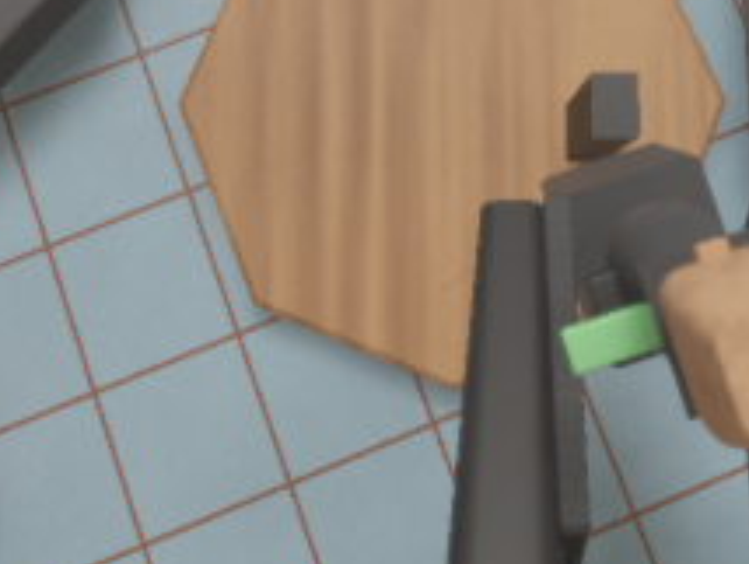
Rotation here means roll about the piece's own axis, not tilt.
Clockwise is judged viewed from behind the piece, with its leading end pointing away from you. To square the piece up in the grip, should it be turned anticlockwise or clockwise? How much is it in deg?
18 degrees clockwise
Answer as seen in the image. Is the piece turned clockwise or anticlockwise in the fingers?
Anticlockwise
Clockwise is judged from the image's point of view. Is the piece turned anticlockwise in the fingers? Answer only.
Yes
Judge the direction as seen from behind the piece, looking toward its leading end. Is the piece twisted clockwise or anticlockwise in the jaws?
Anticlockwise
